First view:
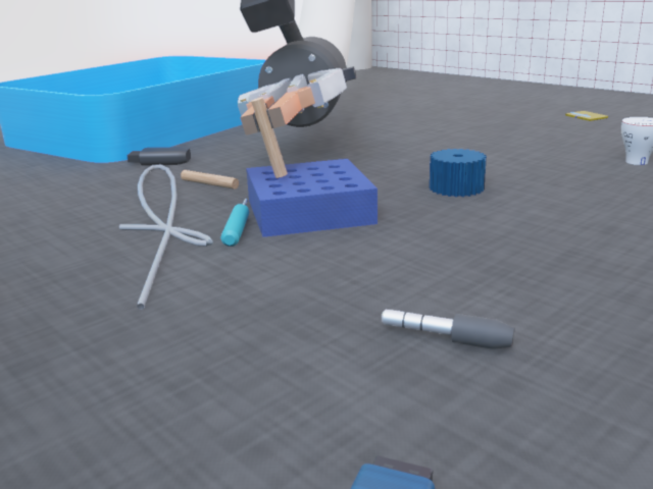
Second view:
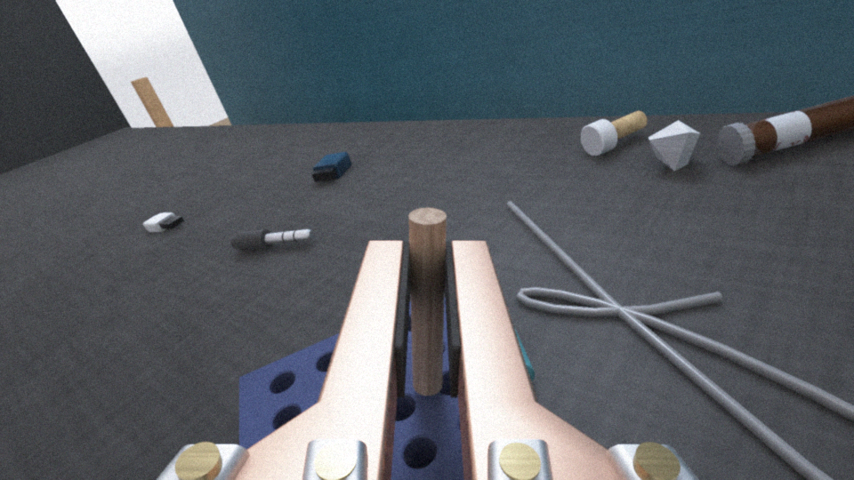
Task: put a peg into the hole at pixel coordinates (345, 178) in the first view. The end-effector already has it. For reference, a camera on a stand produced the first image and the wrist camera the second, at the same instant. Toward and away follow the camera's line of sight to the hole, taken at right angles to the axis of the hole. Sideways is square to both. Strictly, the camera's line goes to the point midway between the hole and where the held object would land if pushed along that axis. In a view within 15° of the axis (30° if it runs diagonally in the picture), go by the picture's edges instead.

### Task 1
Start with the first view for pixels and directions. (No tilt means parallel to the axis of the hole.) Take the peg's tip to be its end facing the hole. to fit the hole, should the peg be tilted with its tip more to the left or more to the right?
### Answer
left
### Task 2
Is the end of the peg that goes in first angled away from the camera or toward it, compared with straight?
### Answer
toward
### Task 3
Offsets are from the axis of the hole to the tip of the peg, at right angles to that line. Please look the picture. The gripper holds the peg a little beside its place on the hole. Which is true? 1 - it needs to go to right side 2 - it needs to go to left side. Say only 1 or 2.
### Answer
1
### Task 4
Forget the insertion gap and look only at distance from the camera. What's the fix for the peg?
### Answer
Move it toward the camera.
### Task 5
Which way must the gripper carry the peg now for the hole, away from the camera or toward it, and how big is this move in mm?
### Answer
Toward the camera, 5.9 mm.
